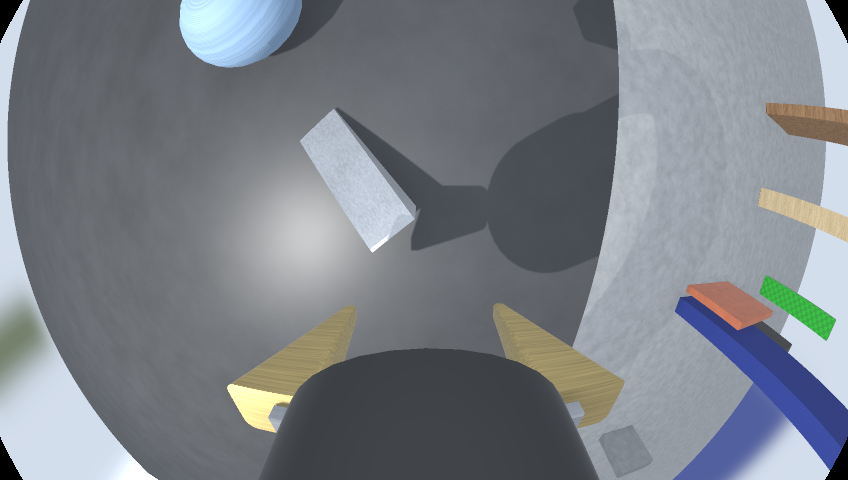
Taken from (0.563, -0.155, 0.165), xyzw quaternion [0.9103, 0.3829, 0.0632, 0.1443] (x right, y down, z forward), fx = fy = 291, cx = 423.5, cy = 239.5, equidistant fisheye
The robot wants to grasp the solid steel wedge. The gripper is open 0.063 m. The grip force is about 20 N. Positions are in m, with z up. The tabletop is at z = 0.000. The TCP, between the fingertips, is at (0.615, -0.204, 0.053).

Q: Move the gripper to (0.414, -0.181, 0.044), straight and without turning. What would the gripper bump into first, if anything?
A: The ball

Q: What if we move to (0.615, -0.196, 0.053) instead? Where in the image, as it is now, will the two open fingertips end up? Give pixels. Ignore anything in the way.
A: (368, 301) and (507, 298)

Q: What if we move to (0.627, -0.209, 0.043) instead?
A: (372, 321) and (496, 319)

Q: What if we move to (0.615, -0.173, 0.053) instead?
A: (405, 269) and (546, 265)

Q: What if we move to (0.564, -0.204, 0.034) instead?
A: (291, 226) and (416, 223)
